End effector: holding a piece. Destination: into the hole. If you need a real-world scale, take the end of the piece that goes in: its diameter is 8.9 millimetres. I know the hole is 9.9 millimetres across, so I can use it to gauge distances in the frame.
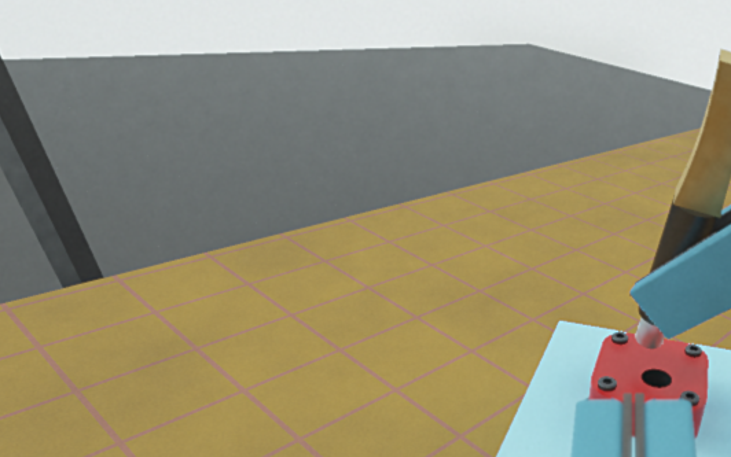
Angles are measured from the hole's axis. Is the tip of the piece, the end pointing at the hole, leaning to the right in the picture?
No
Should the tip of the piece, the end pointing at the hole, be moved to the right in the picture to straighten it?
Yes
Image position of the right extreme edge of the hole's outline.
(672, 380)
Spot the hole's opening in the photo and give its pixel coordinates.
(656, 378)
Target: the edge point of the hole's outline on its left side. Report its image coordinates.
(641, 375)
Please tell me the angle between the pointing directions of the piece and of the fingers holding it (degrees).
32°
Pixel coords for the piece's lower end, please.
(648, 339)
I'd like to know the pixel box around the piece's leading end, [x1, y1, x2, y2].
[635, 329, 662, 349]
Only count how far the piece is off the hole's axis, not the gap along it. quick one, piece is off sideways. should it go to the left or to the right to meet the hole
to the right
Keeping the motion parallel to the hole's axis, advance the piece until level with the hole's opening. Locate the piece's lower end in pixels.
(644, 364)
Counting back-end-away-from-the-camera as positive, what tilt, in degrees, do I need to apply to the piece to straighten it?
10 degrees
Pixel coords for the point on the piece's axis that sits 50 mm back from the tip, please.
(698, 200)
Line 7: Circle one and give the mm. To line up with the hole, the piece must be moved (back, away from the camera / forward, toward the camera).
Forward, toward the camera, 6.0 mm
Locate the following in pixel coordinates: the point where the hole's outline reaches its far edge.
(658, 369)
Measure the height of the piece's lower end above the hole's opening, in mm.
10.0 mm
